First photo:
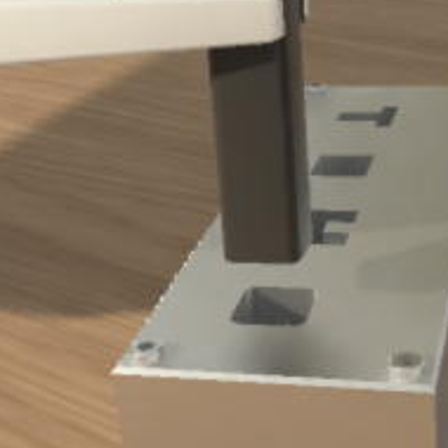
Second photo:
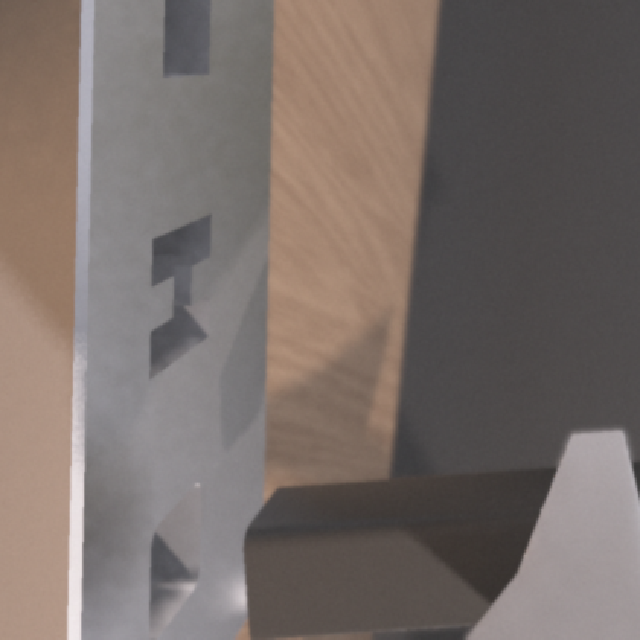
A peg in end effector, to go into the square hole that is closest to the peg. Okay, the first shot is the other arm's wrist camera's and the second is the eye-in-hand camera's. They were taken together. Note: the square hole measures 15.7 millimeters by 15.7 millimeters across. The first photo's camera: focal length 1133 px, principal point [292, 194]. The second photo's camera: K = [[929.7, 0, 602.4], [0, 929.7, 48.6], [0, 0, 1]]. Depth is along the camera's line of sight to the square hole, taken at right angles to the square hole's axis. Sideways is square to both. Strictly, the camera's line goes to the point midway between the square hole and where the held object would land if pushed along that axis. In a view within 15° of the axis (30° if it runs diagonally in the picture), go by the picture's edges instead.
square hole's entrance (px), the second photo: [176, 558]
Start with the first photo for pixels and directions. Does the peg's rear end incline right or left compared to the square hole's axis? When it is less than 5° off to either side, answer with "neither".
neither
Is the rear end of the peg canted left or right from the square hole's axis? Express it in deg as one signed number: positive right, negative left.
+1
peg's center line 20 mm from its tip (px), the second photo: [408, 550]
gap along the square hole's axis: 0.0127 m
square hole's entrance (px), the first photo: [274, 305]
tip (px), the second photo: [267, 560]
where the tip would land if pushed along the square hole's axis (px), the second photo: [176, 558]
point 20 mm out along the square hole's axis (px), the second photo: [319, 561]
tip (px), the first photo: [269, 249]
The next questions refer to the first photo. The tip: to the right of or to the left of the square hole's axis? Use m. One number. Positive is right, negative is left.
0.0000
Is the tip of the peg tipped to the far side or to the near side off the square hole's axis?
near side
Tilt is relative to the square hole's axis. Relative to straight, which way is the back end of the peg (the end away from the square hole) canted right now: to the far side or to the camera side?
Far side
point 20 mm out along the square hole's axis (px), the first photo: [266, 215]
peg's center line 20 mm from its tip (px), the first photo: [262, 151]
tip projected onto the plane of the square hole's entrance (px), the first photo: [274, 305]
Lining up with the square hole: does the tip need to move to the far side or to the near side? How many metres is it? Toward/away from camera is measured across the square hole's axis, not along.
near side, 0.0001 m
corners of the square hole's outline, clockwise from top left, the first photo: [247, 286], [320, 289], [304, 327], [227, 323]
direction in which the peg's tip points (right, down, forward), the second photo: [-1.00, 0.07, 0.00]
